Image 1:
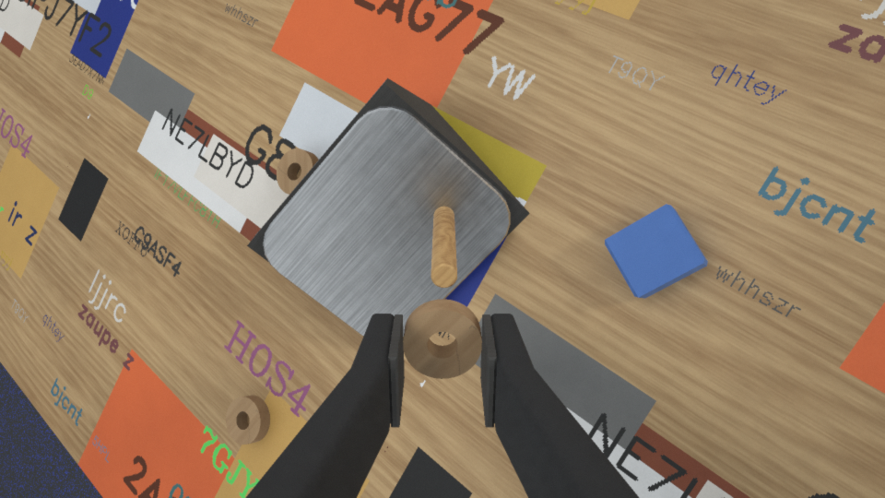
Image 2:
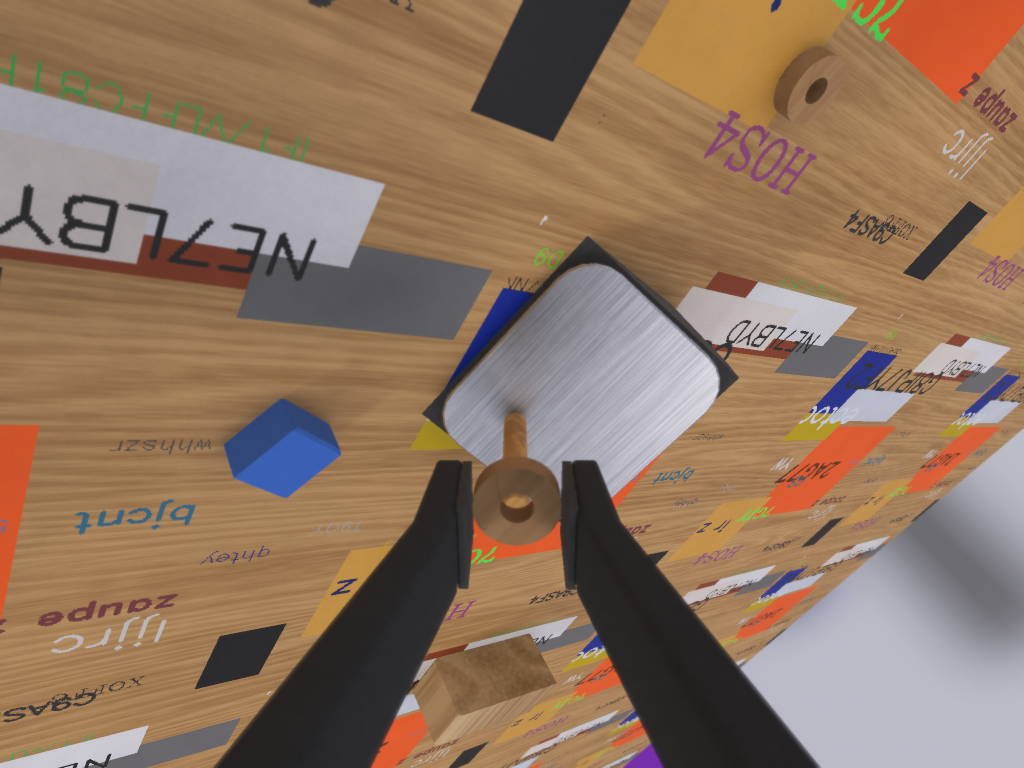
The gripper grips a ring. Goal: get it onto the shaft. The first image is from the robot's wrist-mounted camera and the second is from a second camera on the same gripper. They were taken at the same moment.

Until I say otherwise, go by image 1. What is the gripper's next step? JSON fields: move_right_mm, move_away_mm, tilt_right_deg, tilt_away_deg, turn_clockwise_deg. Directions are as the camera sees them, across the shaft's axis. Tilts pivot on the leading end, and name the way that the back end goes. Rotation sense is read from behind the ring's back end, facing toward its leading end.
{"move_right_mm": 0.4, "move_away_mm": -10.1, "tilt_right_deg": 0, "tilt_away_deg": 0, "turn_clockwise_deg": 0}
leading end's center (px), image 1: (442, 332)
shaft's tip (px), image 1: (444, 276)
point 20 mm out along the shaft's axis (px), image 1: (444, 314)
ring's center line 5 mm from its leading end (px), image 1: (442, 343)
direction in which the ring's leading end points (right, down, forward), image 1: [0.00, -0.38, 0.93]
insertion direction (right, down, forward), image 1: [0.00, -0.38, 0.93]
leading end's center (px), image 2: (516, 493)
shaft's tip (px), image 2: (515, 507)
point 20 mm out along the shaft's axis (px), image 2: (515, 559)
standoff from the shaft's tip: 11 mm
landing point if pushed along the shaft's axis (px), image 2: (516, 469)
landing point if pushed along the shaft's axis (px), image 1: (442, 312)

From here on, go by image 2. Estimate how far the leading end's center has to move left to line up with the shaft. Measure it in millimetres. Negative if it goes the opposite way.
0

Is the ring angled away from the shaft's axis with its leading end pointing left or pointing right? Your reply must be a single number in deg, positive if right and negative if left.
0

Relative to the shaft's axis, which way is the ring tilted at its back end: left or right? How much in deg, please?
0°
